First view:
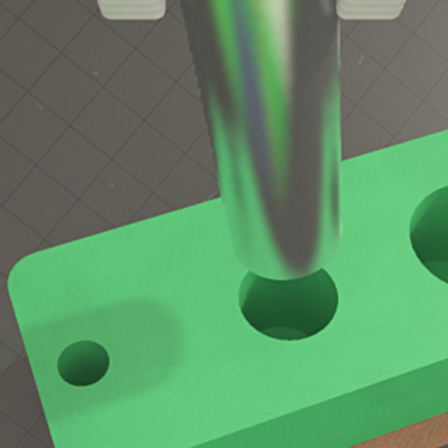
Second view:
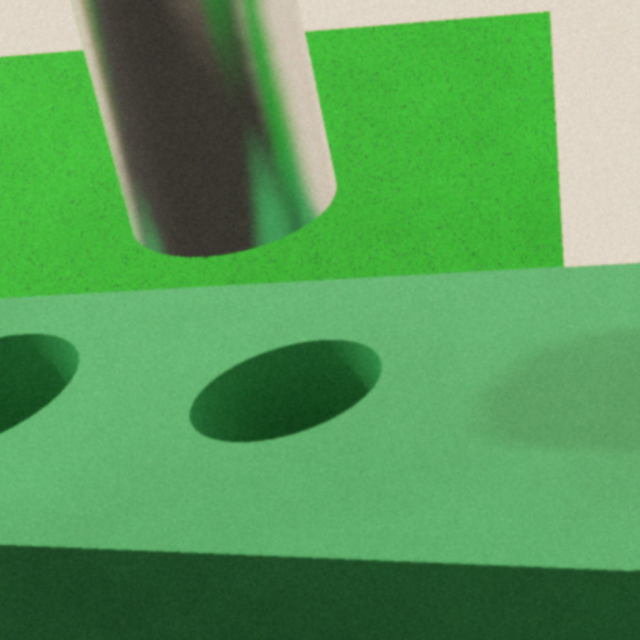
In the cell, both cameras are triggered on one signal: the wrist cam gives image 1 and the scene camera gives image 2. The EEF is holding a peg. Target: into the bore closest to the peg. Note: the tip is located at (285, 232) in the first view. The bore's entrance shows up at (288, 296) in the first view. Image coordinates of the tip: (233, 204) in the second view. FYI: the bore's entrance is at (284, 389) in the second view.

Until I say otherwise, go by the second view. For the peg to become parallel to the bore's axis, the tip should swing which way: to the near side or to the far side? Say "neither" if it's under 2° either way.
Near side
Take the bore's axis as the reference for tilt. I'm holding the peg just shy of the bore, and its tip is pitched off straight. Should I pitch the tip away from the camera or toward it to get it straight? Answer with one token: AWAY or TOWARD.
TOWARD
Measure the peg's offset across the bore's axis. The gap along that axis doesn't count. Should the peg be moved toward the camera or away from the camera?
away from the camera
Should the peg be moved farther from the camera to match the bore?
Yes
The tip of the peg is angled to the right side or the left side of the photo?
It is angled to the left side.
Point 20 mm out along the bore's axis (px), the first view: (292, 256)
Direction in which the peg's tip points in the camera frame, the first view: [0.12, 0.45, 0.88]
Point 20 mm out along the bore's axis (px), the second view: (244, 266)
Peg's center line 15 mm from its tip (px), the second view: (209, 105)
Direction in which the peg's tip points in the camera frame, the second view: [0.25, 0.83, 0.50]
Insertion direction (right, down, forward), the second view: [0.32, 0.85, 0.41]
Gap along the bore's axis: 0.0299 m
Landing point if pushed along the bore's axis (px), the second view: (293, 392)
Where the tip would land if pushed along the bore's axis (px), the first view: (280, 296)
